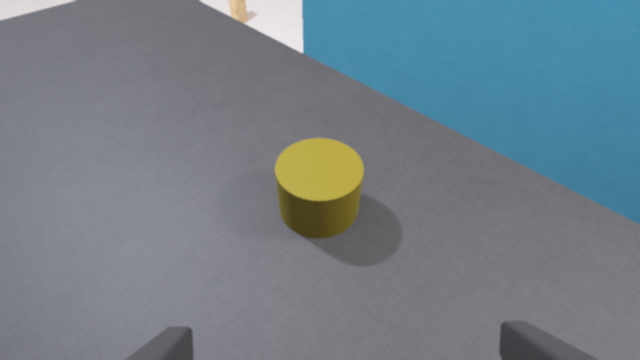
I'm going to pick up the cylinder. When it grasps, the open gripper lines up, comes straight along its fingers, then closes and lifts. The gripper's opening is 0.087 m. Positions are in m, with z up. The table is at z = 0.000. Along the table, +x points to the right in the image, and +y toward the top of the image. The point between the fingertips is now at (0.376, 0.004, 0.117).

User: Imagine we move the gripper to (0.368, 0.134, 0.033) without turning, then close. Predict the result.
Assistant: It's held firmly, and lifts cleanly.

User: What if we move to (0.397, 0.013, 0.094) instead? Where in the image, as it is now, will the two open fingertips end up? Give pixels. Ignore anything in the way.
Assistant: (277, 340) and (527, 335)

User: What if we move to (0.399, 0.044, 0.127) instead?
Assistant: (283, 210) and (539, 208)

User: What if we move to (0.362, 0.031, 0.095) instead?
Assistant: (187, 289) and (417, 286)

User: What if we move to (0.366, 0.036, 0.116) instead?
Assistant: (185, 247) and (438, 244)

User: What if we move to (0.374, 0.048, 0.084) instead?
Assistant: (232, 263) and (433, 261)

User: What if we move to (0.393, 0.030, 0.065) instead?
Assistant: (277, 325) and (475, 322)
